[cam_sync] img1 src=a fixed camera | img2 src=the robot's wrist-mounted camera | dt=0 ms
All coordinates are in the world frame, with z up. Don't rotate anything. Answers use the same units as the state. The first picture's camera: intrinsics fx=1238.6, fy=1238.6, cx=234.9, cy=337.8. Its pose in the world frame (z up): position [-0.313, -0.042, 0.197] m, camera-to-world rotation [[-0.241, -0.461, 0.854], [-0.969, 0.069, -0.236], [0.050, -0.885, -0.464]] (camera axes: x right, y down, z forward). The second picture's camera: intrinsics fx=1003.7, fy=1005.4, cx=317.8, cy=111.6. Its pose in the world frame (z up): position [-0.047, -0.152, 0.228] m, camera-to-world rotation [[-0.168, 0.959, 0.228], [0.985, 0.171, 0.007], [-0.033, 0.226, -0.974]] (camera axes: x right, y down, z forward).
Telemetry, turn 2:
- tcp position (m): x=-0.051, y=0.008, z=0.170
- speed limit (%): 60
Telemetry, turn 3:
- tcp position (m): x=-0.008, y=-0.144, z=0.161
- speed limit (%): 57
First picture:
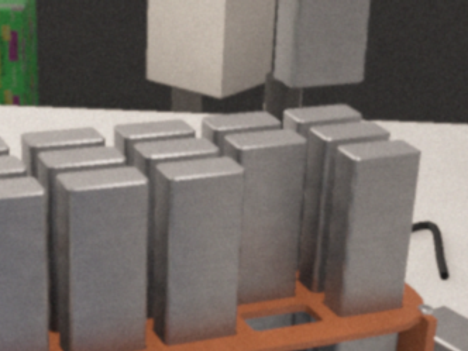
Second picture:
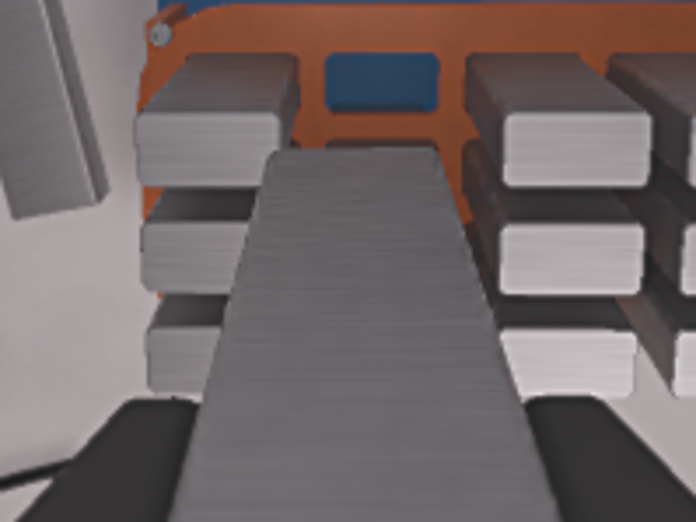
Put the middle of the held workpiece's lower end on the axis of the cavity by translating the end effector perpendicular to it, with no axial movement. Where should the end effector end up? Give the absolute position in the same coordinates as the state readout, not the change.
x=-0.009, y=-0.138, z=0.161
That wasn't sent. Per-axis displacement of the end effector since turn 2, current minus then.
x=0.043, y=-0.152, z=-0.009
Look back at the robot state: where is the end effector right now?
x=-0.008, y=-0.144, z=0.161
